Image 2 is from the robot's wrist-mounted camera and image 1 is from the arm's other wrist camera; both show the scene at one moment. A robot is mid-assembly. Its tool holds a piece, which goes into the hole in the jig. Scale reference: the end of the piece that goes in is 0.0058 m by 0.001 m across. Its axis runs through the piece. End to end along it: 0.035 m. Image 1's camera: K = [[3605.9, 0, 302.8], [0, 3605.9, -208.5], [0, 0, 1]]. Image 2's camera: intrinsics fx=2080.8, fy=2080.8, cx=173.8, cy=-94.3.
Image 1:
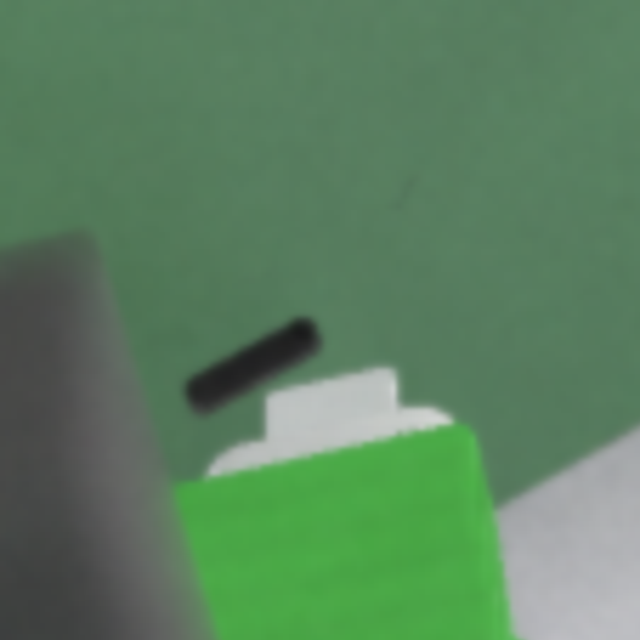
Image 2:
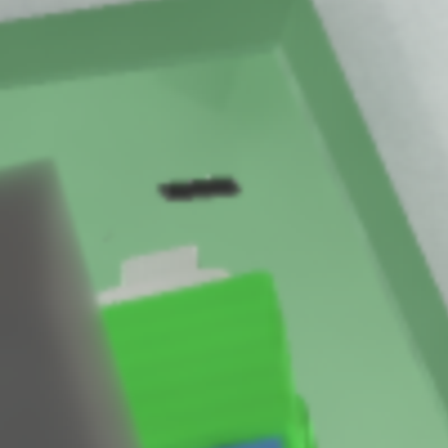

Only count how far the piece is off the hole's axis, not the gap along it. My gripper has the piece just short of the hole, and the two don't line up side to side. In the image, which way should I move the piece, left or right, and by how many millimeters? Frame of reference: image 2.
Right, 1.0 mm
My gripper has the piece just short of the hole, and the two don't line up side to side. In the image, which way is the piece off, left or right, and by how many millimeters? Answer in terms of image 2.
Left, 1.0 mm
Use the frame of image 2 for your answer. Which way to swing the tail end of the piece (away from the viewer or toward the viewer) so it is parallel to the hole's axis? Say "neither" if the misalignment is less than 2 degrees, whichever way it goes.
Away
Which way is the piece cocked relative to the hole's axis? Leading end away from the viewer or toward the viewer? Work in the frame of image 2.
Away
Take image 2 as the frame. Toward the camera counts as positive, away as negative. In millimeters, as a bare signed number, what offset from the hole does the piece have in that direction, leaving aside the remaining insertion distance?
-1.3
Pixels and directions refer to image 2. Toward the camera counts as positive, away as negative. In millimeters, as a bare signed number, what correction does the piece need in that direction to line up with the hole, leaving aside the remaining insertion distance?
1.3
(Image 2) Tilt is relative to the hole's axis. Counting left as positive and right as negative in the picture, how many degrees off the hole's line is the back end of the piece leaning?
-13°
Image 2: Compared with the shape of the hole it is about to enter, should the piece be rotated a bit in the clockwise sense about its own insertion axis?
No
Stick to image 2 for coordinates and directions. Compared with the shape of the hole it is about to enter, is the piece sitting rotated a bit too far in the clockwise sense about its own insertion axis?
Yes
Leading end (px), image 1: (329,389)
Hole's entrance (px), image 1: (253,366)
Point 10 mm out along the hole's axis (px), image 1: (327,439)
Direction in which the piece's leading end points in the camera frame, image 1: [-0.04, -0.41, 0.91]
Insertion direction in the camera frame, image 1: [-0.33, -0.17, 0.93]
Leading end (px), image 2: (160,257)
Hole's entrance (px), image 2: (199,189)
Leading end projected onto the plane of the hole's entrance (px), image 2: (182,195)
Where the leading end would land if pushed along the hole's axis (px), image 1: (279,342)
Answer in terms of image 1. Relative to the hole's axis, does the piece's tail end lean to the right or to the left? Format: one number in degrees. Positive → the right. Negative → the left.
-16
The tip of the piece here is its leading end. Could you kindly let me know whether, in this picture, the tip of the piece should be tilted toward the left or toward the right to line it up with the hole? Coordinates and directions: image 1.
The tip should be tilted toward the left.
